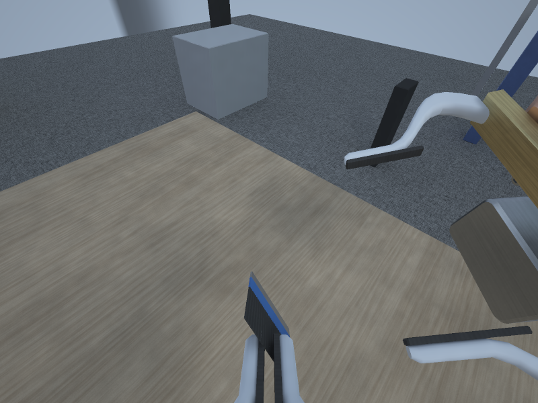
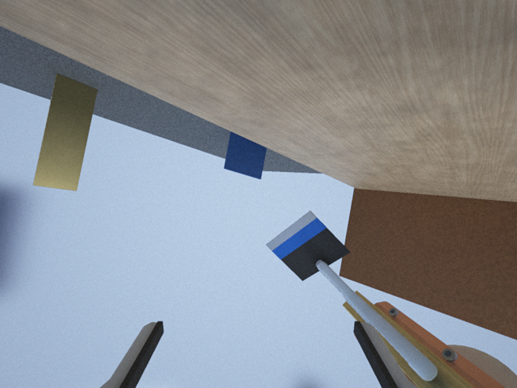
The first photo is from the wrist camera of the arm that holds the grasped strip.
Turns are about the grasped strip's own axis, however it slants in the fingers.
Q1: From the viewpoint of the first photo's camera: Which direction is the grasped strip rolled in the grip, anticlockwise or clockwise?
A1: Anticlockwise
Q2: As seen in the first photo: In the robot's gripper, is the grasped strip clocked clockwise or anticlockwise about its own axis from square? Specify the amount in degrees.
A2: Anticlockwise, 30°
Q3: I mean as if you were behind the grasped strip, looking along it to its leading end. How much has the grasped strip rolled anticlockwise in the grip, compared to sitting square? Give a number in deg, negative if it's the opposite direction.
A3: 30
